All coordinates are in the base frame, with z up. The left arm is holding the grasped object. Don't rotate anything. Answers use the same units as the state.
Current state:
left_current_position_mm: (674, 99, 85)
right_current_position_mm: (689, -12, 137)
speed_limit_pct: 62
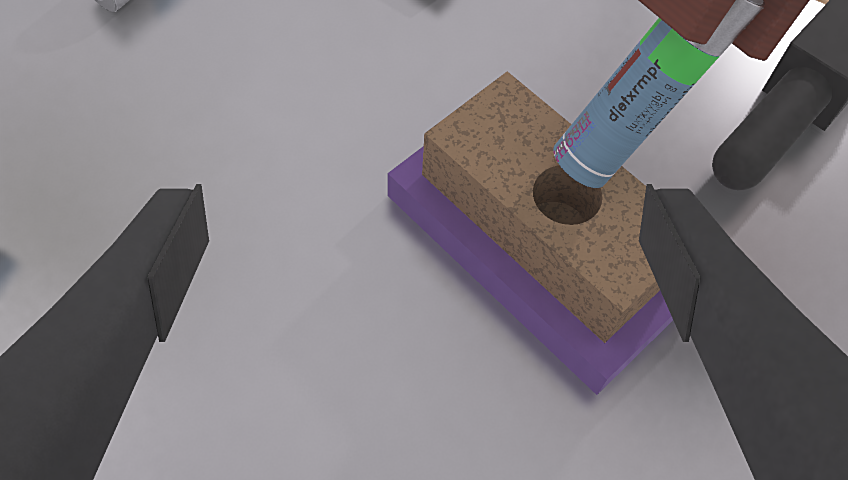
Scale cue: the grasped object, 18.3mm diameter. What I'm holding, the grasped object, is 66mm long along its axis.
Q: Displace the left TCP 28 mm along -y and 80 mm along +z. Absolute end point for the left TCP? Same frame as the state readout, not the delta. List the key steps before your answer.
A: Now at (674, 99, 85)
Move by (0, -28, 80)
x: 674 + 0 = 674
y: 99 - 28 = 71
z: 85 + 80 = 165
Final answer: (674, 71, 165)
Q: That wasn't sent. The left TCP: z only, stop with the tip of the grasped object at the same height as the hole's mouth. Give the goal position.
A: (674, 99, 80)
